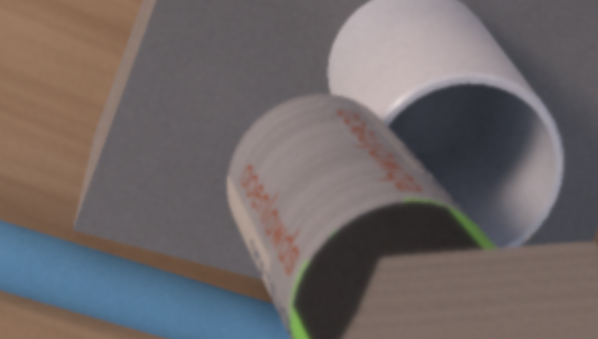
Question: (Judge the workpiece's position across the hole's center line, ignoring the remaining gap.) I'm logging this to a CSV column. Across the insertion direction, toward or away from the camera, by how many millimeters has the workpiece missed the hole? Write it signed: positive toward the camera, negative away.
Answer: 7.5

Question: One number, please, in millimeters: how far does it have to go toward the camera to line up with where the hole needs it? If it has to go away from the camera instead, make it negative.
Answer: -7.5 mm

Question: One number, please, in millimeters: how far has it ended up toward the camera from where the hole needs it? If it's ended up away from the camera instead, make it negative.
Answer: +7.5 mm

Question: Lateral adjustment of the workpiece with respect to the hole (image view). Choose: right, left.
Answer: Right

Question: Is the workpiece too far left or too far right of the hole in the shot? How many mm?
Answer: Left, 17.3 mm

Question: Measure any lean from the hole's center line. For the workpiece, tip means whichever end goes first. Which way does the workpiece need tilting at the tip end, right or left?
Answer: Right
